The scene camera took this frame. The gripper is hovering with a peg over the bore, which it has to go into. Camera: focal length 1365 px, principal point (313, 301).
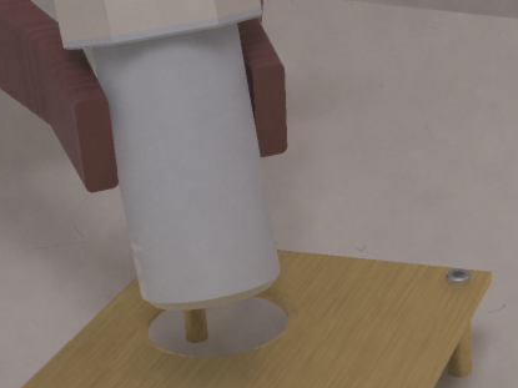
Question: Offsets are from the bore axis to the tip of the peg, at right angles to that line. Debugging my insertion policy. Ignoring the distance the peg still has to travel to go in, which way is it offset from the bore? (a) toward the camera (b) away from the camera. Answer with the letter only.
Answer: a

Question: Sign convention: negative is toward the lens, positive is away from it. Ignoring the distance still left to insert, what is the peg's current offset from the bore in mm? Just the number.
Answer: -2.5

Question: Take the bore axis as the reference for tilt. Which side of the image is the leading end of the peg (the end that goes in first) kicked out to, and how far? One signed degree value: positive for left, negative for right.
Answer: -4°

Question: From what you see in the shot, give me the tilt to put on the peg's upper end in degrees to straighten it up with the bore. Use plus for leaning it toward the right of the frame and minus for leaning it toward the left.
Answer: 4°

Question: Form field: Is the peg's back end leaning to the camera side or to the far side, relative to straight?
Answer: The back end leans 13° to the far side.
